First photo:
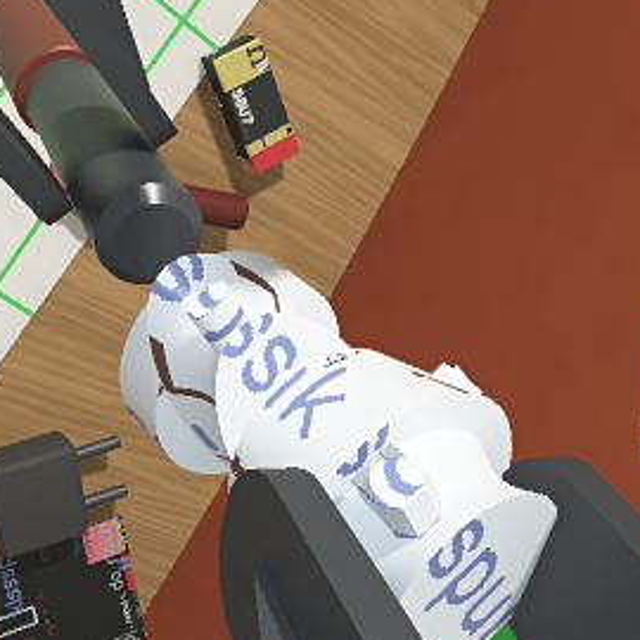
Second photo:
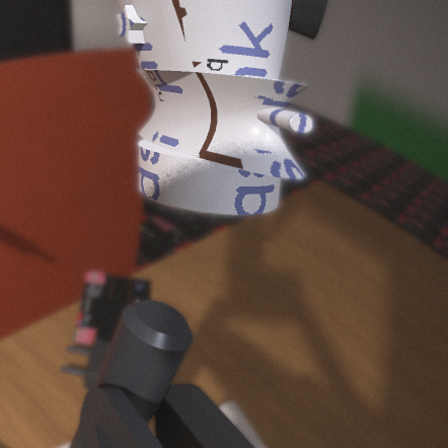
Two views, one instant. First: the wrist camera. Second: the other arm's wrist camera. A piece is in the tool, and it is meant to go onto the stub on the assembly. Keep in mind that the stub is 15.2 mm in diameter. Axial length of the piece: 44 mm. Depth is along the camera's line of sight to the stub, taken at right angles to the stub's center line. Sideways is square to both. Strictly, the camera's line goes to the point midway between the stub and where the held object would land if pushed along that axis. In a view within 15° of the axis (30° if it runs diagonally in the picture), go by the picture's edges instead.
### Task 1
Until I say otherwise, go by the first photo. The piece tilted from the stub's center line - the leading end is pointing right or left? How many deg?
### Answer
Left, 13°
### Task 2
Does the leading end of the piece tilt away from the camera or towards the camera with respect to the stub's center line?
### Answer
Towards
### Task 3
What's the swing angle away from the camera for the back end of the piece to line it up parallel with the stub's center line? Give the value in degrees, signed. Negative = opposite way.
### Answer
-8
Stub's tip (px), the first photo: [153, 241]
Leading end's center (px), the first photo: [211, 345]
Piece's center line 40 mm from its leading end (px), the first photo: [443, 561]
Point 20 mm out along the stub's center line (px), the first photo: [197, 315]
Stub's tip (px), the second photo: [161, 316]
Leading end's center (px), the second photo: [208, 193]
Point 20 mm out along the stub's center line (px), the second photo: [197, 225]
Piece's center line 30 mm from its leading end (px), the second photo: [206, 14]
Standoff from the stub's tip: 0.0260 m
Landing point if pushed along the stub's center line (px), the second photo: [162, 315]
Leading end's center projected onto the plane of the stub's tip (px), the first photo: [153, 245]
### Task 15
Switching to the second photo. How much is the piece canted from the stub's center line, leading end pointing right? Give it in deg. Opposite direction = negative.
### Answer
16
